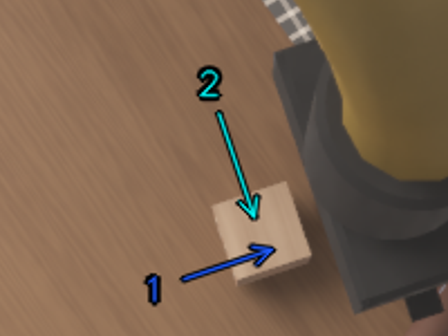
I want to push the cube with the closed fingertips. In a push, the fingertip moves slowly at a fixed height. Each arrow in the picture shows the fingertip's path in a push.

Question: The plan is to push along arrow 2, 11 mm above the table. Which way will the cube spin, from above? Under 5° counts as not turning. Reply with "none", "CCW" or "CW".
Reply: none
